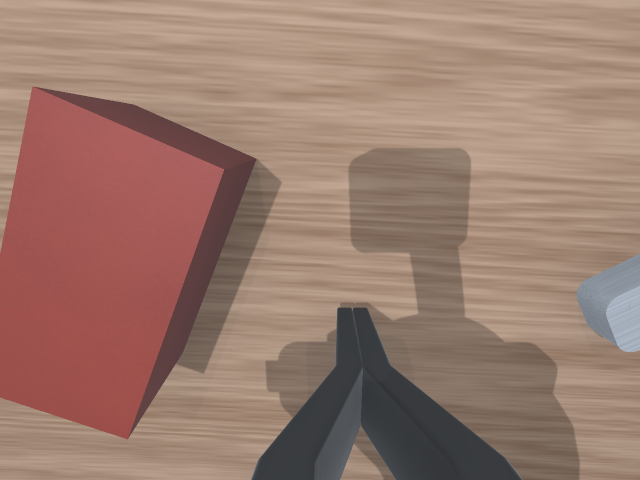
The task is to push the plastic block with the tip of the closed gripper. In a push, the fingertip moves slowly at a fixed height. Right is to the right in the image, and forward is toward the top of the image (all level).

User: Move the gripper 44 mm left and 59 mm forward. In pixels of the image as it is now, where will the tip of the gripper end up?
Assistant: (201, 150)

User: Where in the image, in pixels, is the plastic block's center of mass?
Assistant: (131, 261)

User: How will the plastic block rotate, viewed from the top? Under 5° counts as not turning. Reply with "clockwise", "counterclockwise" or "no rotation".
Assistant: counterclockwise

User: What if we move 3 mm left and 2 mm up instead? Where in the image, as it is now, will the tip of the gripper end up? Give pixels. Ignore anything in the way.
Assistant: (342, 337)
